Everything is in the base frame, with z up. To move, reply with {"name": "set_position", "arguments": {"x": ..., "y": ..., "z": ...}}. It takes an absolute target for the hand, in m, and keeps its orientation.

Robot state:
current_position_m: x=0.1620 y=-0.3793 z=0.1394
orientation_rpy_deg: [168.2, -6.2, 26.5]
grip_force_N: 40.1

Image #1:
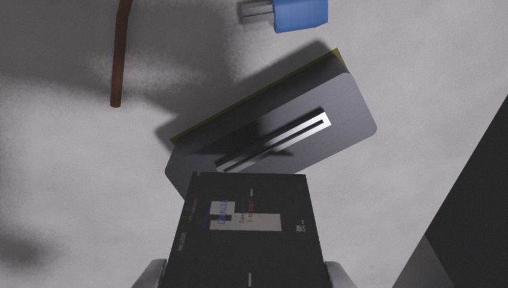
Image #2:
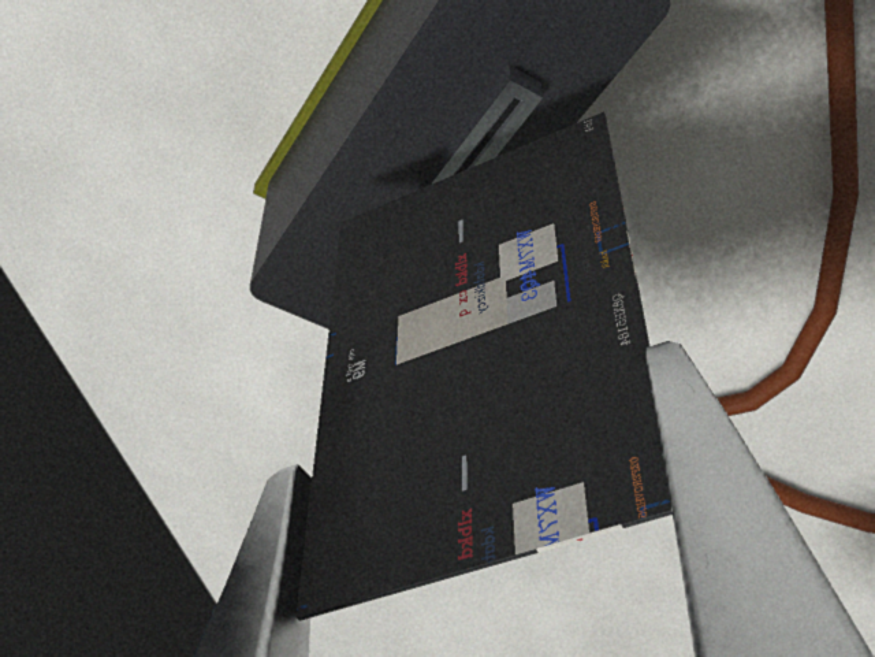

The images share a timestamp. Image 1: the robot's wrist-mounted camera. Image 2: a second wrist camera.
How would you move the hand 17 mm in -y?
{"name": "set_position", "arguments": {"x": 0.1620, "y": -0.3963, "z": 0.1394}}
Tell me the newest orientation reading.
[168.2, -6.2, 26.5]
